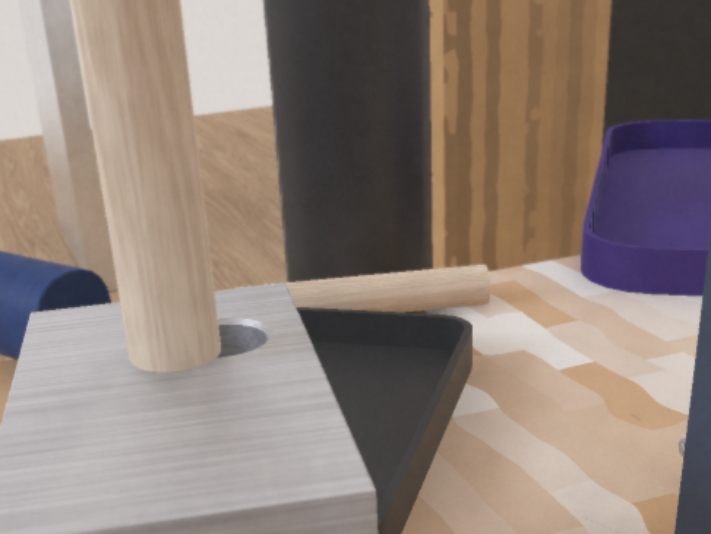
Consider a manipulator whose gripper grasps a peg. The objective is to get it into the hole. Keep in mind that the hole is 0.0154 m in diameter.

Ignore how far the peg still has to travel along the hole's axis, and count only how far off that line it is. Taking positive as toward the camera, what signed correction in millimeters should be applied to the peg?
-5.0 mm

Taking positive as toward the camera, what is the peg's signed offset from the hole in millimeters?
+5.0 mm

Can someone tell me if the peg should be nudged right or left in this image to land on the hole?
It should be nudged right.
